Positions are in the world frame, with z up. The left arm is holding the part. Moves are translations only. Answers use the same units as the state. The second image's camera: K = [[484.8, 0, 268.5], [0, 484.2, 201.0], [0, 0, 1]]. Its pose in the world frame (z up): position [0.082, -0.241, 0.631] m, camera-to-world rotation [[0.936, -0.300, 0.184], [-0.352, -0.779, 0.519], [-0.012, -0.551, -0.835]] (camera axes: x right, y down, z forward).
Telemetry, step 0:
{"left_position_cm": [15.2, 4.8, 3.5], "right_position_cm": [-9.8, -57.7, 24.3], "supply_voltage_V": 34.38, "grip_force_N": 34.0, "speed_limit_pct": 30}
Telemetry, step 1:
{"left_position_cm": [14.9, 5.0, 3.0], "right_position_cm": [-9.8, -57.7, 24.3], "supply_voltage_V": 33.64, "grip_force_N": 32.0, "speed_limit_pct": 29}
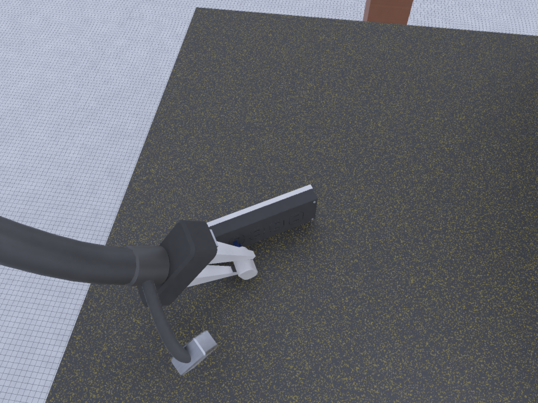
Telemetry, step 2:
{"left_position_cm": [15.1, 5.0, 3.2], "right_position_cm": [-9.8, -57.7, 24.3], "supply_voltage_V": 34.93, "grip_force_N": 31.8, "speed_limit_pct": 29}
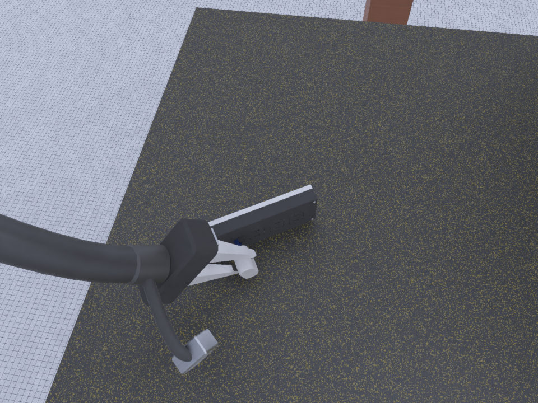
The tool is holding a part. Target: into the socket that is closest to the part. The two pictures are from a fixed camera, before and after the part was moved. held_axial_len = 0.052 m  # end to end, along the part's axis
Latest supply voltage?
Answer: 34.93 V

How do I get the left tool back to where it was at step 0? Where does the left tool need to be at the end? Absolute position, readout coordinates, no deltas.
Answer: [15.2, 4.8, 3.5]
